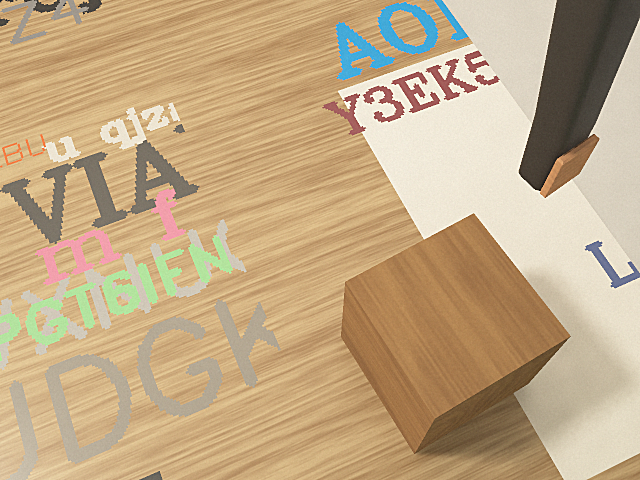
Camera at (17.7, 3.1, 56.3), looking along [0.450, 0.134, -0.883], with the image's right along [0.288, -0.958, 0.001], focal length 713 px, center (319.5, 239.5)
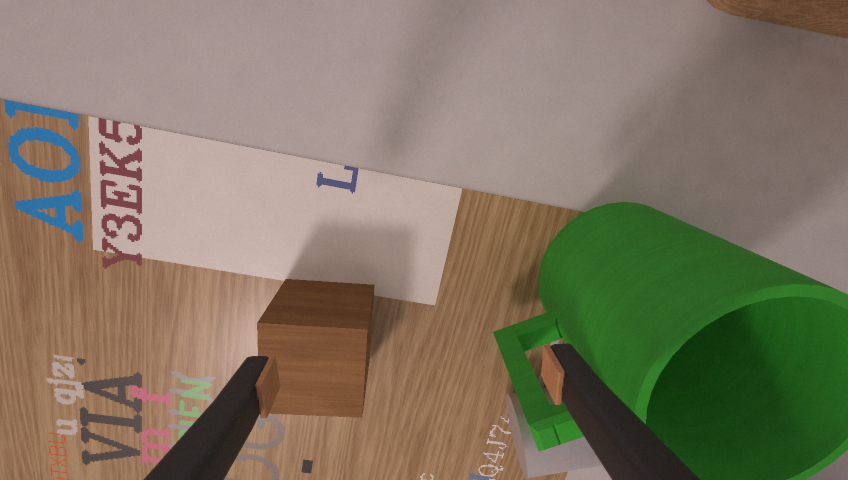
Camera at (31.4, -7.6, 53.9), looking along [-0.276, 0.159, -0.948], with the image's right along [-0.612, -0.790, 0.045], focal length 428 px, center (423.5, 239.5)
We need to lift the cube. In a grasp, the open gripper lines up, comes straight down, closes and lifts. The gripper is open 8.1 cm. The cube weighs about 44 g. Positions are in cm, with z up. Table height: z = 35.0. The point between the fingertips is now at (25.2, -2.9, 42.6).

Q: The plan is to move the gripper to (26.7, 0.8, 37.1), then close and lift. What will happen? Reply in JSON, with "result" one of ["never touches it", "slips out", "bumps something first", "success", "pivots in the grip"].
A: {"result": "success"}

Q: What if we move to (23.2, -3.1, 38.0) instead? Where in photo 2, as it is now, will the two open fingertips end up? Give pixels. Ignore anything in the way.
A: (344, 332) and (536, 324)

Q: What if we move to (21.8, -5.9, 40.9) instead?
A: (421, 358) and (646, 349)

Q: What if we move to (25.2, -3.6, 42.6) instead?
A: (296, 358) and (561, 347)

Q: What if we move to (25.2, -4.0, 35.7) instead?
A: (338, 266) and (515, 260)

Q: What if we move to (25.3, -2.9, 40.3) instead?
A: (294, 329) and (520, 320)

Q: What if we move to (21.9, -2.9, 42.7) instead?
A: (347, 438) and (595, 426)

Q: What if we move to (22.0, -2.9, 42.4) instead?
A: (347, 429) and (589, 418)

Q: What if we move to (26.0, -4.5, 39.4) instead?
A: (320, 278) and (540, 270)
